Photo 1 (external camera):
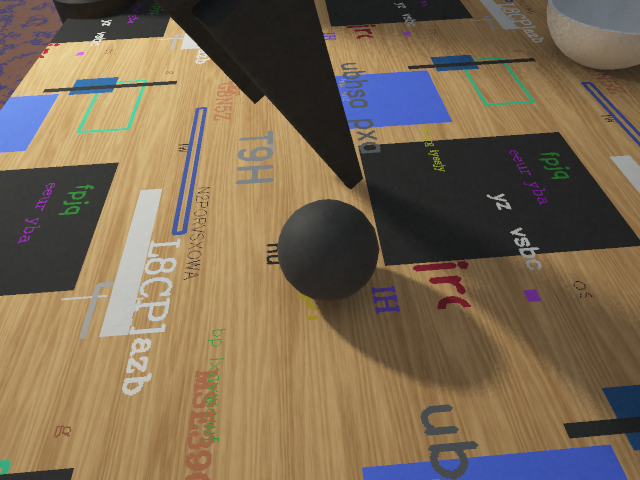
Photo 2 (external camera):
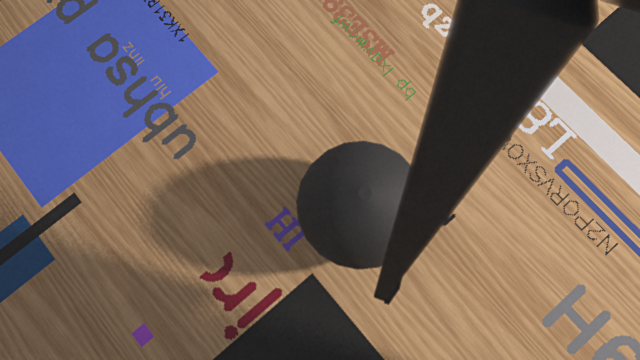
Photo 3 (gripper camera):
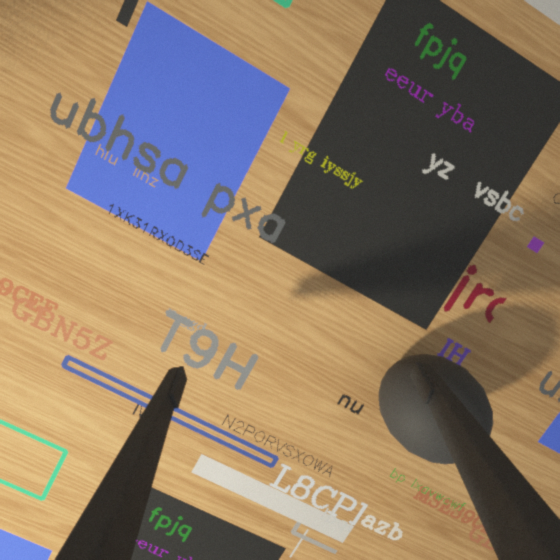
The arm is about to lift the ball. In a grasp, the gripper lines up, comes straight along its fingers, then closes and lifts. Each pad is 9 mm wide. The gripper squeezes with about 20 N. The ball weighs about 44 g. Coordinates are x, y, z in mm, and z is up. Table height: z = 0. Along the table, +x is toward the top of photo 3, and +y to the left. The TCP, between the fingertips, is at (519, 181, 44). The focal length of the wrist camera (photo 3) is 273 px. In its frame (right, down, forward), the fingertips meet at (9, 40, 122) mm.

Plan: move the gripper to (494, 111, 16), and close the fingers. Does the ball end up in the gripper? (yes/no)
yes

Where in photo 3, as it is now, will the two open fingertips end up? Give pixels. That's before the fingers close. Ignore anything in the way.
(328, 389) and (505, 386)
